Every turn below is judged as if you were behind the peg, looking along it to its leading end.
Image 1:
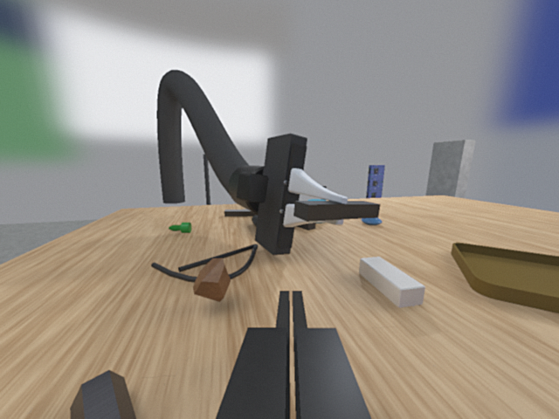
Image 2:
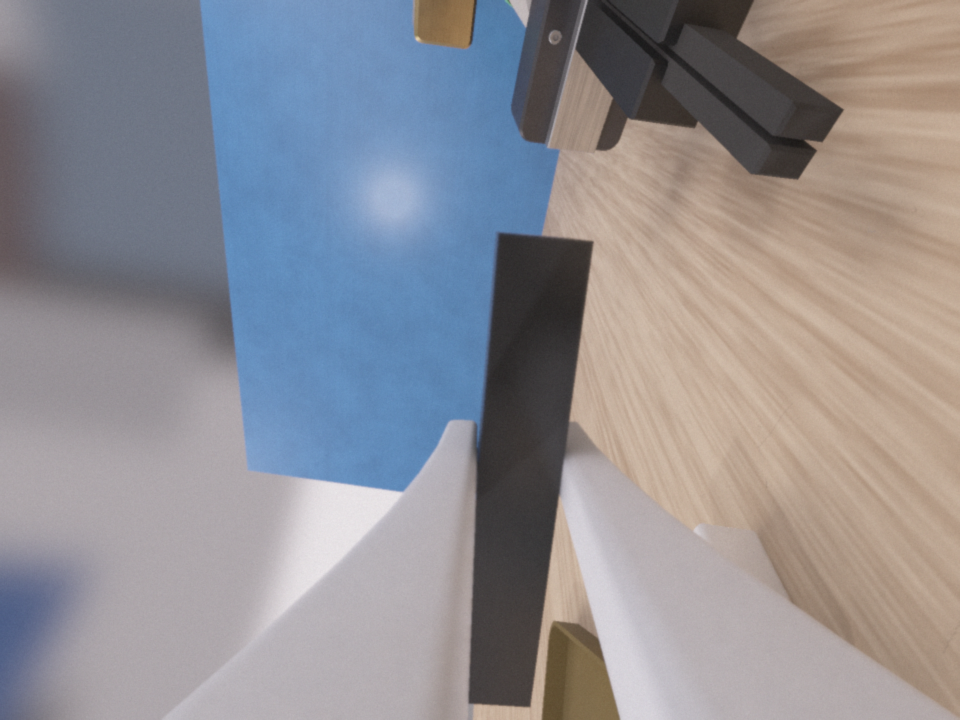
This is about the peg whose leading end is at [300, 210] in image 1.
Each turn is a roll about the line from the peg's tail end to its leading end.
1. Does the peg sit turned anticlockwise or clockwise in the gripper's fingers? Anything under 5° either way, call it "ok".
ok
